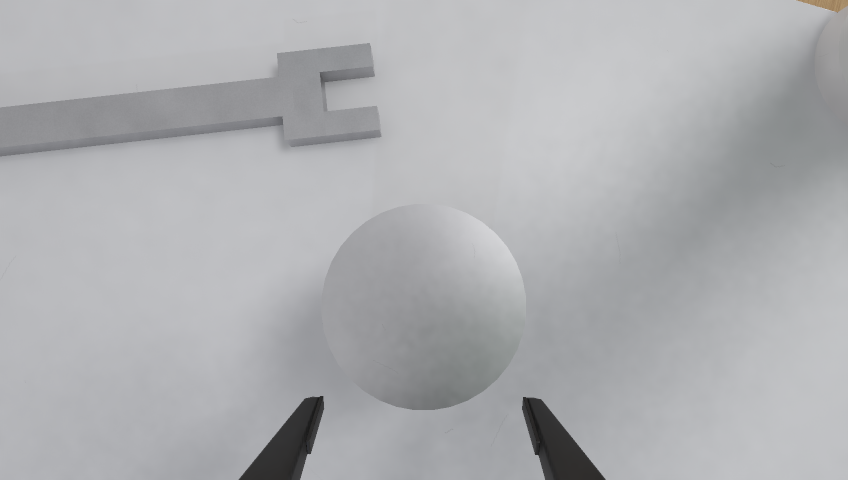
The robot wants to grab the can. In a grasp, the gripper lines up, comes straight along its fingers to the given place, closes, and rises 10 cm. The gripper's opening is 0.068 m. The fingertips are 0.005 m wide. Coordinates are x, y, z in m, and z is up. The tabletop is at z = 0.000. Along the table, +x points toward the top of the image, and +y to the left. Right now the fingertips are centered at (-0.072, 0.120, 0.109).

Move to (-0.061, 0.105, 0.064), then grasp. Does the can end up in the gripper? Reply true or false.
false

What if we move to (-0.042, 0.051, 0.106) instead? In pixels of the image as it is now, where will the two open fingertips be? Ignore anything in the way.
(520, 313) and (712, 314)

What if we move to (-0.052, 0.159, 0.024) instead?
(282, 321) and (413, 322)
